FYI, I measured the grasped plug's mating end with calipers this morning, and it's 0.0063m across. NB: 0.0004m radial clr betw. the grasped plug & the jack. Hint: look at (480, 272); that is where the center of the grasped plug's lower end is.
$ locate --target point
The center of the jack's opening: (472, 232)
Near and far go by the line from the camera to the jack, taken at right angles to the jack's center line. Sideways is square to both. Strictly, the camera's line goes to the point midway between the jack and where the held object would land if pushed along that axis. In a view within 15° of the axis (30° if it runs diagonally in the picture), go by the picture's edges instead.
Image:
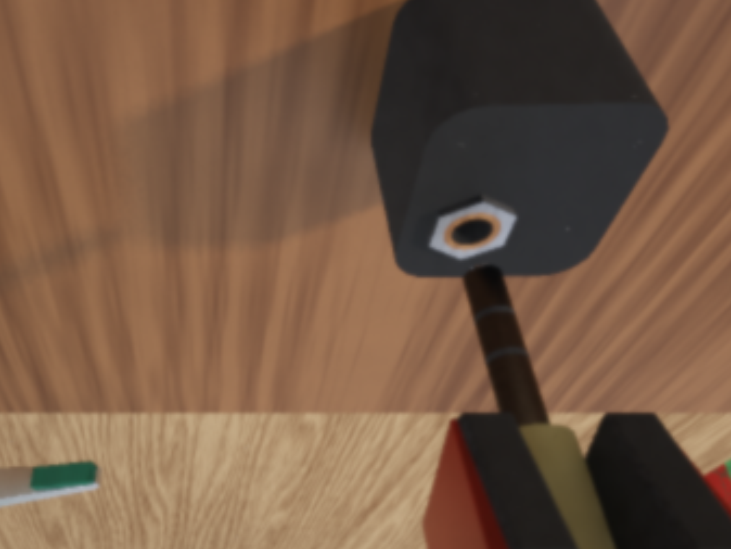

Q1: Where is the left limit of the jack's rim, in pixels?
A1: (451, 237)
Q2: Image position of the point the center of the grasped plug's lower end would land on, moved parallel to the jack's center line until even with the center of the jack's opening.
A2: (470, 236)
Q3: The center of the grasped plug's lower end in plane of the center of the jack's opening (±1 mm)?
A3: no
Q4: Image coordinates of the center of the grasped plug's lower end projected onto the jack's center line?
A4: (482, 267)
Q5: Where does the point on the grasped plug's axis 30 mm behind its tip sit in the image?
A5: (531, 442)
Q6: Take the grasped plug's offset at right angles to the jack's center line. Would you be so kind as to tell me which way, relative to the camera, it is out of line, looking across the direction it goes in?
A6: Away from the camera
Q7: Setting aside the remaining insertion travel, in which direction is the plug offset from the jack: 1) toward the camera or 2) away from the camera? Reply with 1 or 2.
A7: 2
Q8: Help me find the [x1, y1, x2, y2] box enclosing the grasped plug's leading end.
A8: [467, 264, 494, 280]
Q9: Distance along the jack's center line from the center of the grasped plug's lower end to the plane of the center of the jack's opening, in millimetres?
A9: 7.7 mm
